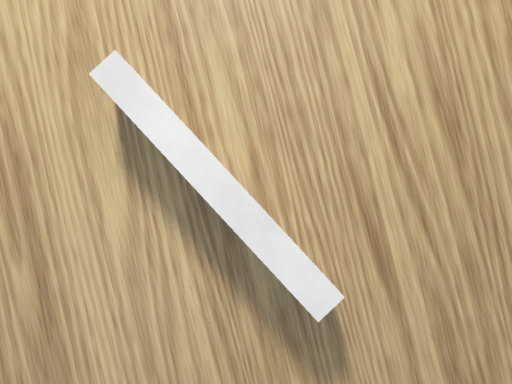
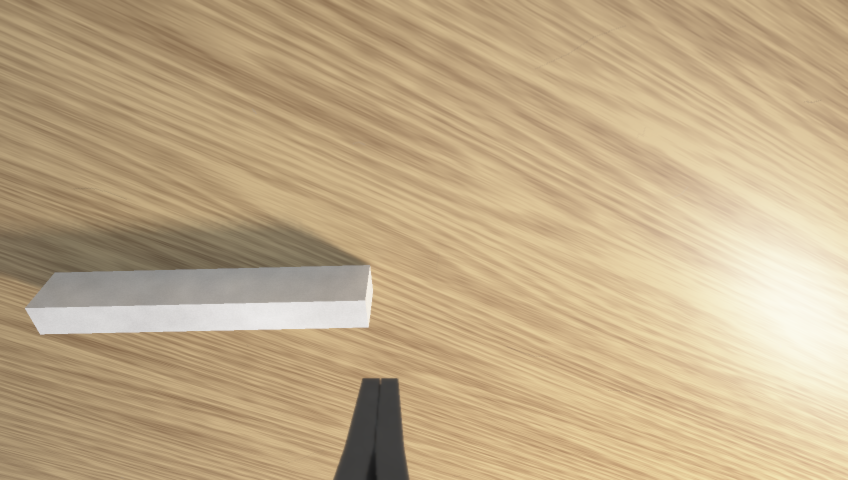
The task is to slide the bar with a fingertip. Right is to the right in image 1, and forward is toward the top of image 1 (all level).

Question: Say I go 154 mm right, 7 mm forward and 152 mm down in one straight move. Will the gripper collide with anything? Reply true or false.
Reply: true
